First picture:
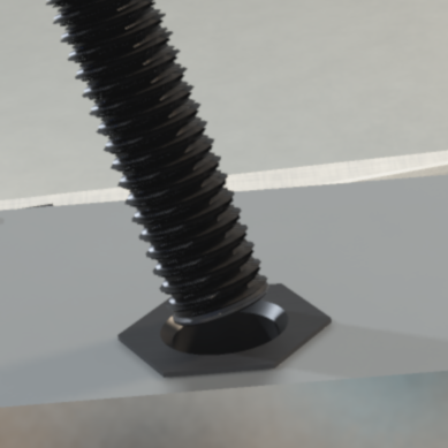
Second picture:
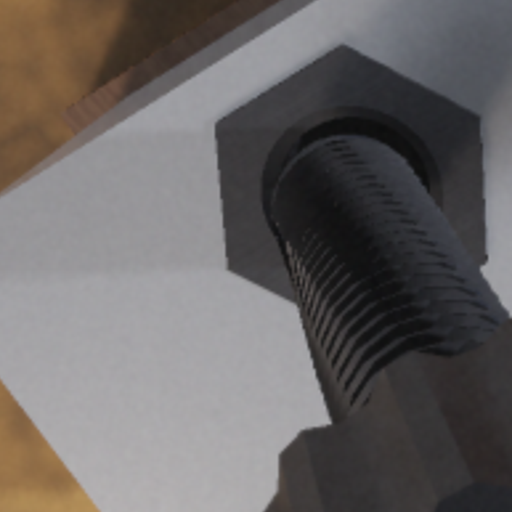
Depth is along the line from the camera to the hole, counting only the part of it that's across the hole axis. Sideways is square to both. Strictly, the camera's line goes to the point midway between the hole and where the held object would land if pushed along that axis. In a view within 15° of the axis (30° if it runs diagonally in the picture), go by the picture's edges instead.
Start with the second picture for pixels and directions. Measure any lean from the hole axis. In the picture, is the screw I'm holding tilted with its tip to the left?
Yes

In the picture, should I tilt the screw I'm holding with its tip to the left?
No

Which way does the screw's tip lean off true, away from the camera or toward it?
Away
